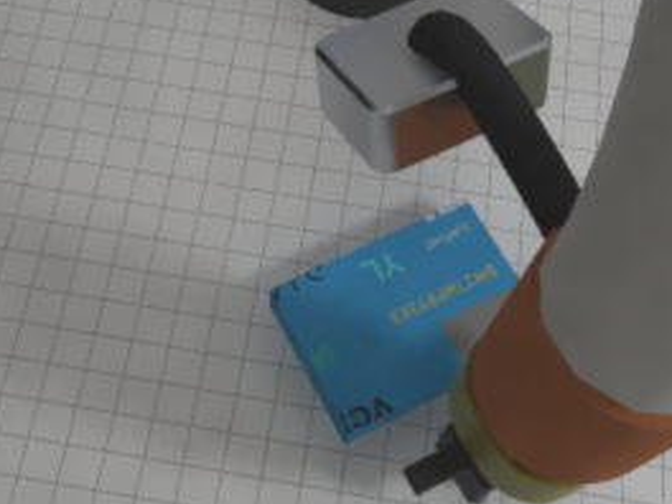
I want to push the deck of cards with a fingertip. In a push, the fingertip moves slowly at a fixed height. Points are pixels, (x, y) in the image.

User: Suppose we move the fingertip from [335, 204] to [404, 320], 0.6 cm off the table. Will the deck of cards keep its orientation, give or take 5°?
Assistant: Yes
